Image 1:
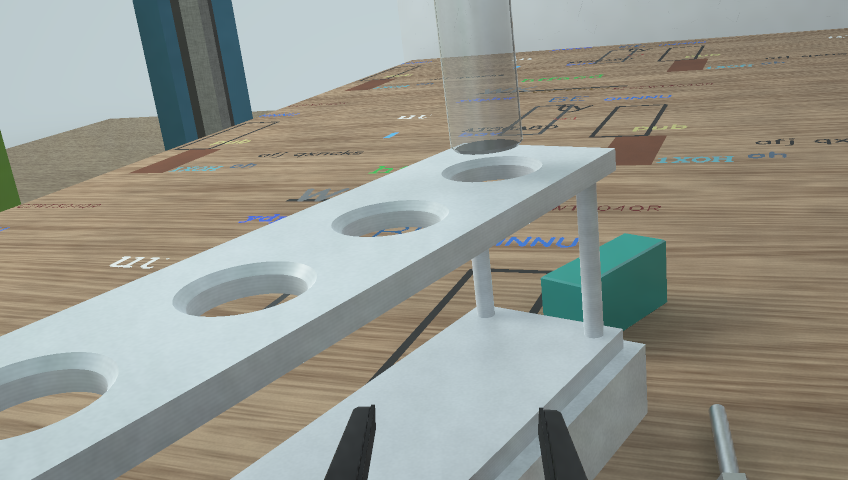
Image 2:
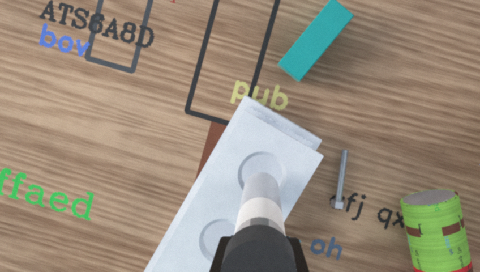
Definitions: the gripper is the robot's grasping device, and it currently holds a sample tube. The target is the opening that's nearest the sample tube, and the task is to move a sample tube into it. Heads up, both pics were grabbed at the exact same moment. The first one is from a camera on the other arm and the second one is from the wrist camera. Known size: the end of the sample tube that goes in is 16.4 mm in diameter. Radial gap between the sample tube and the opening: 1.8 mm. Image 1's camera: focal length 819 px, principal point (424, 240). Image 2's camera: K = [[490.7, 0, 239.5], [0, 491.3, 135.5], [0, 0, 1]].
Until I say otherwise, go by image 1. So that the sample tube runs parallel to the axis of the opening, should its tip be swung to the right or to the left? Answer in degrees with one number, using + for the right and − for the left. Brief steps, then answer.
Tip at (486, 146)
30 mm back along its center line: (473, 10)
If it were straight, that would be at (474, 10)
The difference has a component of 1.1 px to the left
At about 4.66 px/mm, that's 1.1 / 4.66 = 0.2 mm
Its back end leans asin(0.2 / 30) = 0° that way
Final answer: 0
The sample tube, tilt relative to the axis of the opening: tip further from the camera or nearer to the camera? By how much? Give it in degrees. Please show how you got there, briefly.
If it were straight, the sample tube would be seen about 78° from end-on
It's seen about 78° from end-on
Its back end leans 78 - 78 = 0°
Final answer: 0°
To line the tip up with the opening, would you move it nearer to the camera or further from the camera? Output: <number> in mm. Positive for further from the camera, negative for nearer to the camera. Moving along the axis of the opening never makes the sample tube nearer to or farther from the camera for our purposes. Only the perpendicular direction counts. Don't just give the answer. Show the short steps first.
Tip at (486, 146), opening at (491, 168)
Gap along the axis ≈ 6.4 mm
Pushed straight in, it lands at (489, 174)
Its miss has a component of 5.3 px nearer to the camera
Scale that way ≈ 1.05 px/mm
Offset = 5.3 / 1.05 = 5.0 mm
Final answer: 5.0
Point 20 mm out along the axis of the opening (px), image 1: (483, 83)
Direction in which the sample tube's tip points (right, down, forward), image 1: [0.12, 0.94, 0.31]
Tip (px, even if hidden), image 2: (261, 188)
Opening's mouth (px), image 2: (262, 175)
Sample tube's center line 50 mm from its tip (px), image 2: (260, 217)
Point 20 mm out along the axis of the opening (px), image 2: (262, 183)
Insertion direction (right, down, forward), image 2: [0.04, -0.10, 0.99]
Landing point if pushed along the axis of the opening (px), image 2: (261, 186)
